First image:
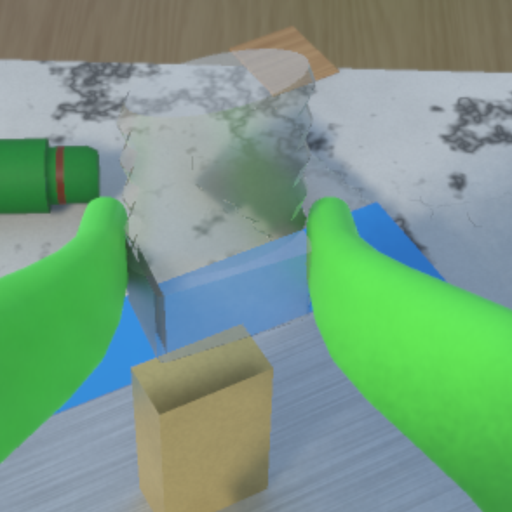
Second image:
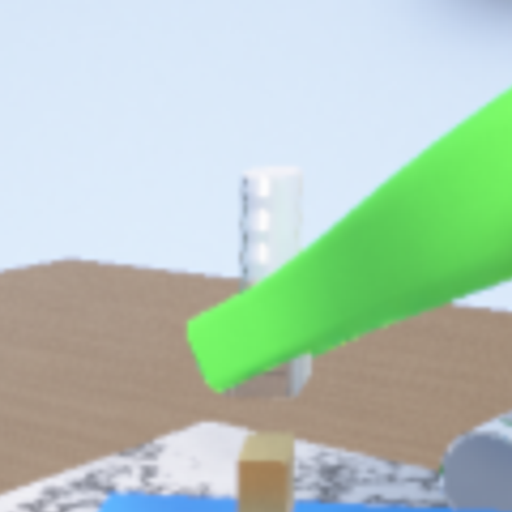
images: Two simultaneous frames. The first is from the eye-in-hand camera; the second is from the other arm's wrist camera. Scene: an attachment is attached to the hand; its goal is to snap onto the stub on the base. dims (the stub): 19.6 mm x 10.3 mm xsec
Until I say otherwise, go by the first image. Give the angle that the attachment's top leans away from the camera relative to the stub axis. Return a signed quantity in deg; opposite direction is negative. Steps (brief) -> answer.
If it were straight, the attachment would be seen about 41° from end-on
It's seen about 41° from end-on
Its top leans 41 - 41 = 0°
So: 0
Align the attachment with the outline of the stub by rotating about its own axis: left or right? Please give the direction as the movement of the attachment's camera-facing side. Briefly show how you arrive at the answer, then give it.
Across its bottom, its midline runs from (142, 330) to (290, 284)
Matched to the stub, that would run from (145, 335) to (287, 280)
So it's rolled about 5° left
So: right
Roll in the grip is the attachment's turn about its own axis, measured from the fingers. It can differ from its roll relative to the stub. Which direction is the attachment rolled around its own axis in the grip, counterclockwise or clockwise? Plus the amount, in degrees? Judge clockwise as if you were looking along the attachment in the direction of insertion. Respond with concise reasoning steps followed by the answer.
Across its bottom, its midline runs from (142, 330) to (290, 284)
Square in the fingers, that would run from (137, 307) to (297, 307)
So it's rolled about 22° counterclockwise
So: counterclockwise, 22°
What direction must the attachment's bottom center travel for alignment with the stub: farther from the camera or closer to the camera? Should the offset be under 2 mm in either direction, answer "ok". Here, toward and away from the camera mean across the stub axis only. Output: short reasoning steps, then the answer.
The first image: bottom at (217, 307), stub at (202, 367)
The second image: bottom at (268, 384), stub at (267, 446)
Let g be the gap along the axis, d the offset away from the first image's camera, and s the offset to the right in the first image
s ≈ 2.5 mm
In the first image it looks 9.0 mm out along the axis: 0.63 g + 0.78 d - 0.01 s = 9.0
In the second image it looks 12.9 mm out along the axis: 0.95 g + 0.16 d + 0.25 s = 12.9
Solving: g = 12.7 mm, d = 1.3 mm
So: ok
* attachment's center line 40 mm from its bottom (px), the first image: (217, 98)
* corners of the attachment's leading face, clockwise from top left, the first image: (126, 296), (271, 252), (311, 318), (159, 365)
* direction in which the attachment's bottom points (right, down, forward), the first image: [0.00, 0.70, 0.72]
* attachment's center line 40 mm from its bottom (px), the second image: (272, 186)
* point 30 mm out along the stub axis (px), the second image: (269, 303)
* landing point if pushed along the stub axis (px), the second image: (267, 442)
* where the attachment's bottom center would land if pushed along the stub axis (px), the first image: (217, 360)
